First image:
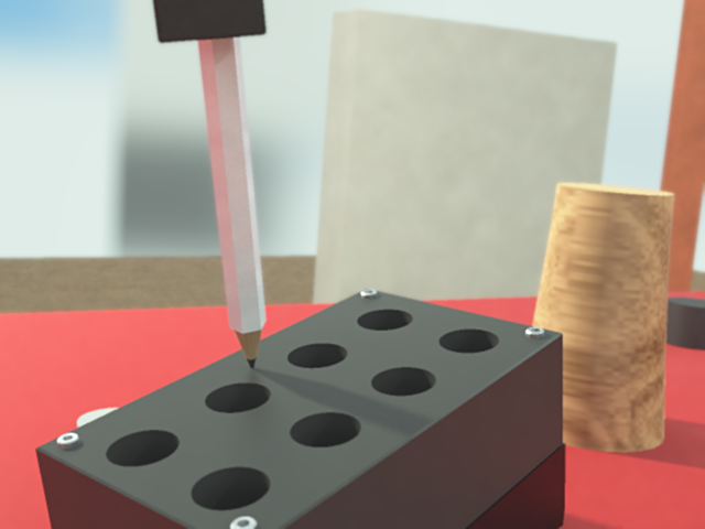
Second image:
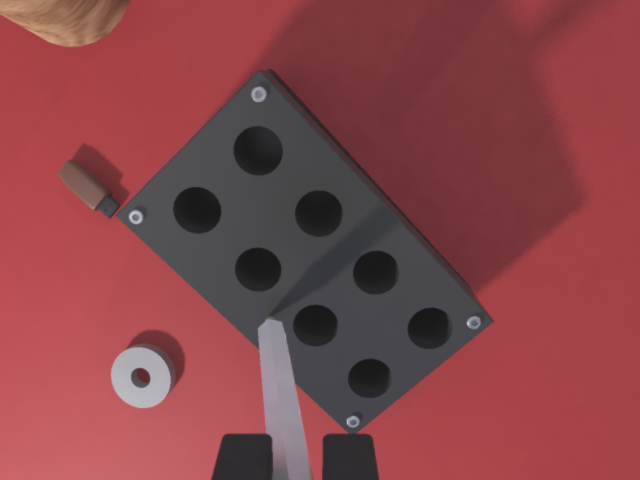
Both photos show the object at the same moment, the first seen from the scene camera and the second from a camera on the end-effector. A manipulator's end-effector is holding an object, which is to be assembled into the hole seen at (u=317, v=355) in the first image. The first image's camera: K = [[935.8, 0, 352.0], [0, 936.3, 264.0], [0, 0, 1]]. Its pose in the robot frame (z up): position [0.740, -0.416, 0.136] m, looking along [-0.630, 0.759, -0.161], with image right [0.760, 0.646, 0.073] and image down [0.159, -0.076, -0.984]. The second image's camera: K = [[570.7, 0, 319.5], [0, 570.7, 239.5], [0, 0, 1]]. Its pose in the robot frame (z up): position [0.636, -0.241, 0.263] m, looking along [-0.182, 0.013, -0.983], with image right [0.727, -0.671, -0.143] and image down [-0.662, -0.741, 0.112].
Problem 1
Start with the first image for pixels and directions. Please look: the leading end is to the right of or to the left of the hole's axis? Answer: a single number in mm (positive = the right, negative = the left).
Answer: -17.7
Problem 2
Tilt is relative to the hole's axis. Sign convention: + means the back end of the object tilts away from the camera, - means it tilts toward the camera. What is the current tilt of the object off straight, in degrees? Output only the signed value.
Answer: -8
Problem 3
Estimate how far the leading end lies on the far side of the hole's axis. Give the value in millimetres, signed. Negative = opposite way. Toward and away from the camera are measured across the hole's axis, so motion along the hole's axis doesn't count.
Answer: -3.6
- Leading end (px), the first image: (252,367)
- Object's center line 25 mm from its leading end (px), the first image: (243,283)
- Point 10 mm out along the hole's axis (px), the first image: (314,321)
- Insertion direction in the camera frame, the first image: [0.07, 0.94, 0.32]
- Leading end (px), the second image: (269,316)
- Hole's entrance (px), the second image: (258,269)
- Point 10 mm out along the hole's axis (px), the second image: (255,279)
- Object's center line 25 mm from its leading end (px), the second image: (273,346)
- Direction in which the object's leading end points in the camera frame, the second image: [-0.14, -0.25, 0.96]
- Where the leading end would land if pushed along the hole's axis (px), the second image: (269,316)
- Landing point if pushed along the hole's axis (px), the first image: (252,368)
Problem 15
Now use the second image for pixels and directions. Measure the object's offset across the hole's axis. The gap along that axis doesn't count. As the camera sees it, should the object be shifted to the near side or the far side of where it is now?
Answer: the near side
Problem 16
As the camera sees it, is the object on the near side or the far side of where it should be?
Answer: the far side
